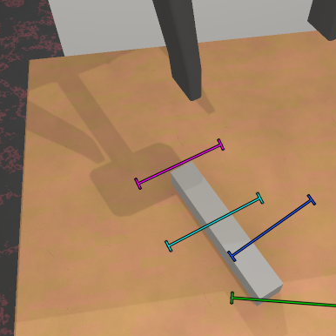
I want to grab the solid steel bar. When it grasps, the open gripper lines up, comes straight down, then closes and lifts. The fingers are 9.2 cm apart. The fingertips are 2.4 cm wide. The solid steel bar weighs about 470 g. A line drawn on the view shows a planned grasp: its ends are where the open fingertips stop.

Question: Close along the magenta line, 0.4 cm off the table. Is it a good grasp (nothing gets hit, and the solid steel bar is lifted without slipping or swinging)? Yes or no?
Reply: No
